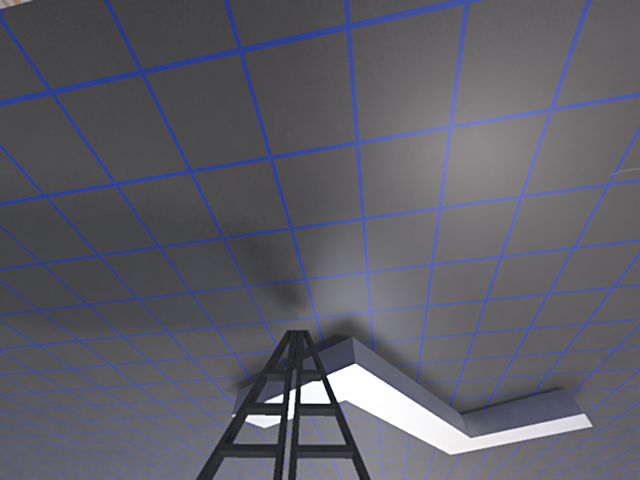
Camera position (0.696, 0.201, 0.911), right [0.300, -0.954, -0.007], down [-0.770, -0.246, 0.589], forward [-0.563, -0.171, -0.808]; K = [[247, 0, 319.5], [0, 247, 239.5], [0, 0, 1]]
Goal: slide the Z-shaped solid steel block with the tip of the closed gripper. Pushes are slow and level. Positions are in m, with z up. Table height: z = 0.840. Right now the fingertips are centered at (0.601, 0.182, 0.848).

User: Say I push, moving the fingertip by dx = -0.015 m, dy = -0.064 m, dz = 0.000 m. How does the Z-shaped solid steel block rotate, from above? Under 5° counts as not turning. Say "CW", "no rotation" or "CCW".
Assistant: CW

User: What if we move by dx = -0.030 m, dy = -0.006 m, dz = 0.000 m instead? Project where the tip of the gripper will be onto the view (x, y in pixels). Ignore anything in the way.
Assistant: (294, 368)

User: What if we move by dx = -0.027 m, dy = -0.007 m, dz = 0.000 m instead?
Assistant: (298, 365)
